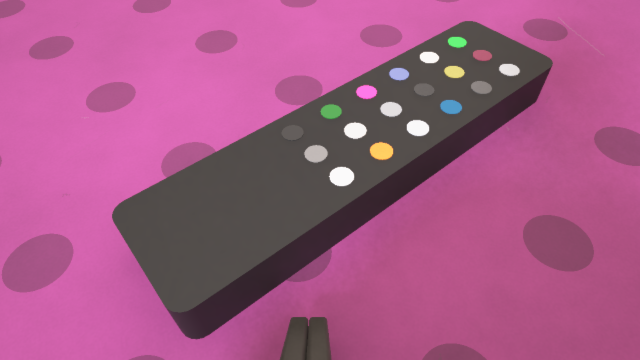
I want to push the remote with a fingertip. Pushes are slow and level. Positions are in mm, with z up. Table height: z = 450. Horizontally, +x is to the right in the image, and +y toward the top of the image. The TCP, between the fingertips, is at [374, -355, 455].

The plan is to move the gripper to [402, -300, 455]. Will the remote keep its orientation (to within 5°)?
Yes.
